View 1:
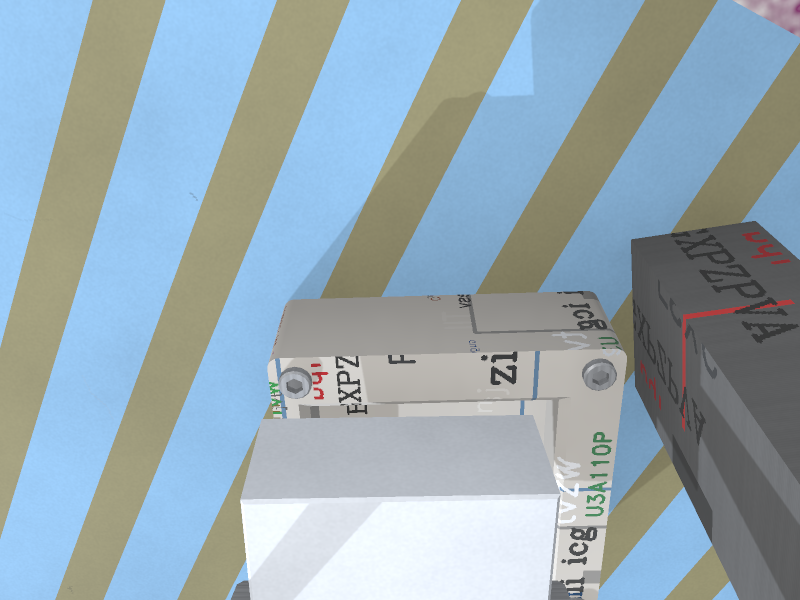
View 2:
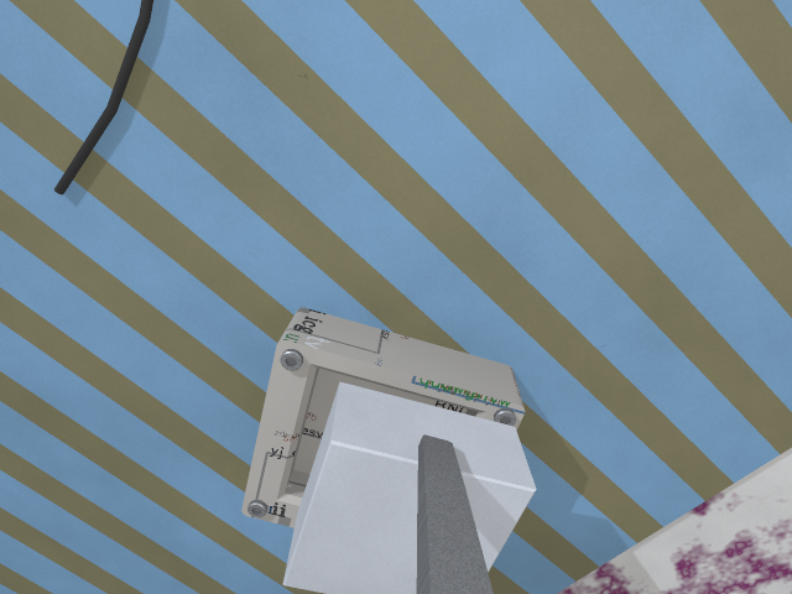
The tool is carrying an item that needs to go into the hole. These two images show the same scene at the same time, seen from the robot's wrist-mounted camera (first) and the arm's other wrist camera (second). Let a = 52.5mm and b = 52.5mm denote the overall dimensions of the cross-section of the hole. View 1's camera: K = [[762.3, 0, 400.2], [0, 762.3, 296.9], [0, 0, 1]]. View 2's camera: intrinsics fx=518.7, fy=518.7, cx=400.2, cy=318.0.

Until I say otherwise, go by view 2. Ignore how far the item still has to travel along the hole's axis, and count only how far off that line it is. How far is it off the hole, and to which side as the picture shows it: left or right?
8 mm to the right
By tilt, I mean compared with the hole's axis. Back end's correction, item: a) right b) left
b
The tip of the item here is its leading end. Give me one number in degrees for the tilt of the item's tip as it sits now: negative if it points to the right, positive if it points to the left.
+4°
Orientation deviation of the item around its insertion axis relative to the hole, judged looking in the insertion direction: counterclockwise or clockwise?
clockwise
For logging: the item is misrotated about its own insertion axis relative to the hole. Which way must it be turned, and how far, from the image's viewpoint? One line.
counterclockwise 2 degrees
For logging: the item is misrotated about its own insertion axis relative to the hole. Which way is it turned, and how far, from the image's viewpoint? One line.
clockwise 2 degrees
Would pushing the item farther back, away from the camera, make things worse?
No
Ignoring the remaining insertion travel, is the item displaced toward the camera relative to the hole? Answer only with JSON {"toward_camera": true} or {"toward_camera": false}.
{"toward_camera": true}
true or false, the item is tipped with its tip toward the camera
true
